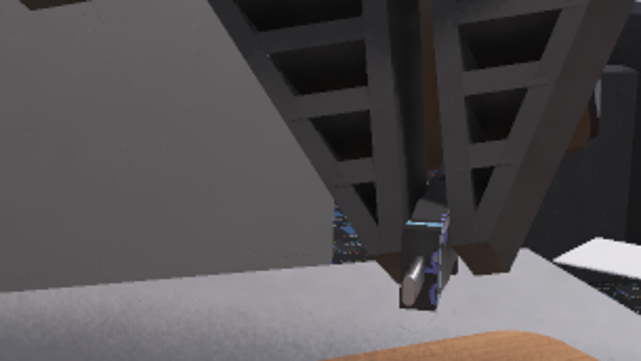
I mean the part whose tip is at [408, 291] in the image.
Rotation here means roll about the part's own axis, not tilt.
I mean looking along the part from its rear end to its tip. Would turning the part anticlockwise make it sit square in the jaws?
no
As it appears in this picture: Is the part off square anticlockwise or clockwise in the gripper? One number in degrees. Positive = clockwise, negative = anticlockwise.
12
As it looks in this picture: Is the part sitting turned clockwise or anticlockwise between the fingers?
clockwise
